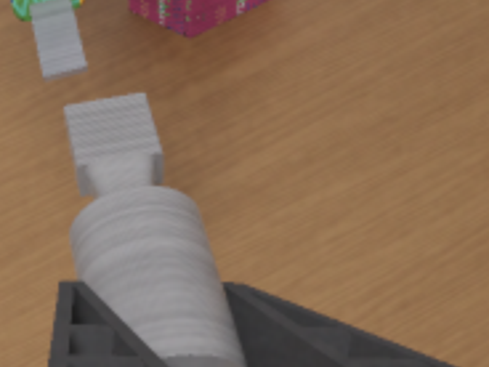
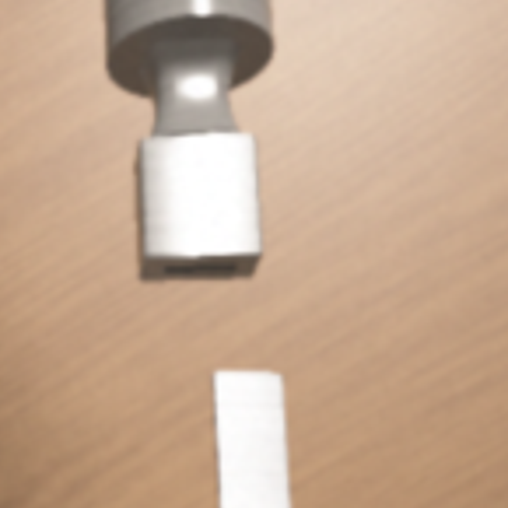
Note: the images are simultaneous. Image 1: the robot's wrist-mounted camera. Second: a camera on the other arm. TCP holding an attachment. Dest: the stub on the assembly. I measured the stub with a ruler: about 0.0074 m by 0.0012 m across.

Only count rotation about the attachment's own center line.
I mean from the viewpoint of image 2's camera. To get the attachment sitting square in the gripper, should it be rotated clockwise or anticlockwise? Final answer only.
anticlockwise
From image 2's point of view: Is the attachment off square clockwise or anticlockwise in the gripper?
clockwise
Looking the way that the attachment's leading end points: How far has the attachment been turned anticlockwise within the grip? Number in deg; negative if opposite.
14
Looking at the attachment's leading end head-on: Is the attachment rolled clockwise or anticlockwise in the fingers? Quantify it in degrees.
clockwise, 14°
